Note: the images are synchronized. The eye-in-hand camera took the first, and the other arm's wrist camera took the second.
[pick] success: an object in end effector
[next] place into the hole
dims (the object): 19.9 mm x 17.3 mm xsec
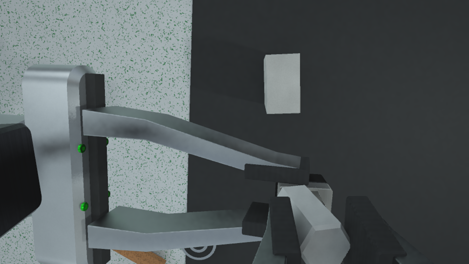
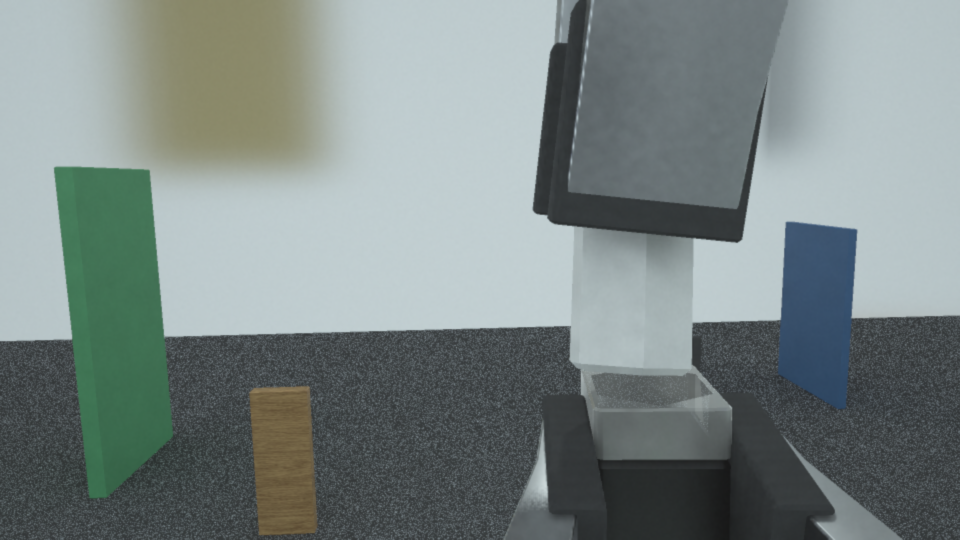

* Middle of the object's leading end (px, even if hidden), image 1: x=292, y=203
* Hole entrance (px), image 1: x=304, y=209
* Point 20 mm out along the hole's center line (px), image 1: x=312, y=230
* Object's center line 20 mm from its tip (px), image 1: x=310, y=227
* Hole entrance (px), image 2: x=648, y=384
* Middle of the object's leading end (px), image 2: x=627, y=371
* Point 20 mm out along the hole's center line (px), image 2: x=648, y=268
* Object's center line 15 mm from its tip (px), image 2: x=629, y=278
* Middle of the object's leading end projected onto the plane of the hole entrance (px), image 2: x=627, y=396
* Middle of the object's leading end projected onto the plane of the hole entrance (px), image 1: x=291, y=199

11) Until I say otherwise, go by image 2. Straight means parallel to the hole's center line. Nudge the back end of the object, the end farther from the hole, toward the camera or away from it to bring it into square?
Toward the camera

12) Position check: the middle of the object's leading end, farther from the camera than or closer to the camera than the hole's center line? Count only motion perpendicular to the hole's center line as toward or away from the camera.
Closer

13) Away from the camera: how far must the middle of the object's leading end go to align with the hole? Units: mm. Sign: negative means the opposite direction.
6.8

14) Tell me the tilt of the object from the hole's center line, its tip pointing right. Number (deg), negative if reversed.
-1

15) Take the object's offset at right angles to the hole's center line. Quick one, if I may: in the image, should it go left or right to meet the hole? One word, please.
right

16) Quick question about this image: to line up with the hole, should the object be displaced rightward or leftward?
It should be displaced rightward.

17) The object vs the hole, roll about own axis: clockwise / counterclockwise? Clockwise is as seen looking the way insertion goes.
Counterclockwise
